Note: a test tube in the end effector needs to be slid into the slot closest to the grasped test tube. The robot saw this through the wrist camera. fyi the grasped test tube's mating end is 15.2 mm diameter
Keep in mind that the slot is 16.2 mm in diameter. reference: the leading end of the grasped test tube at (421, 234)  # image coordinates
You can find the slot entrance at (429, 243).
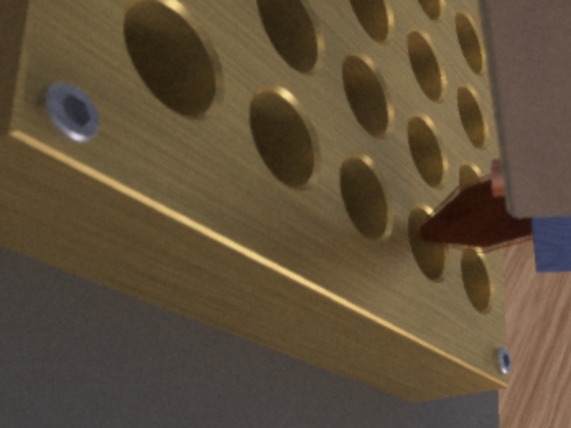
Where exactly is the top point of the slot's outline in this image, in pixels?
(419, 206)
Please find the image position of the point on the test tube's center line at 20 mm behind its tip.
(500, 210)
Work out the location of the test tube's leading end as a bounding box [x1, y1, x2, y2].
[416, 225, 426, 243]
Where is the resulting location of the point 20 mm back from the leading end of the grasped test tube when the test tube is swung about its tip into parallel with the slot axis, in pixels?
(504, 213)
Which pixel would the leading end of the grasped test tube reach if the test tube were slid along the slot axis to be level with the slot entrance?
(420, 234)
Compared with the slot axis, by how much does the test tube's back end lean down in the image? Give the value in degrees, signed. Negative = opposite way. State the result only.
-2.4
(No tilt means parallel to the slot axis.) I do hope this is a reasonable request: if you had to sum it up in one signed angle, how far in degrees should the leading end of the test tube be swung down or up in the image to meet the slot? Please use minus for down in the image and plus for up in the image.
+2.4°
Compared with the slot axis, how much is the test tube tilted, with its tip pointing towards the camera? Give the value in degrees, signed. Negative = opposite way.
-4.6
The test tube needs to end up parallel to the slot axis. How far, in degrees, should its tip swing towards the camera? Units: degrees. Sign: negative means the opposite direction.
4.6
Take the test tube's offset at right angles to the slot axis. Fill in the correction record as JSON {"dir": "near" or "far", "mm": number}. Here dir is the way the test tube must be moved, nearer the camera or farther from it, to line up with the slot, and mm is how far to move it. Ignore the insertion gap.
{"dir": "far", "mm": 3}
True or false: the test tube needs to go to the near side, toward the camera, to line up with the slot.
False
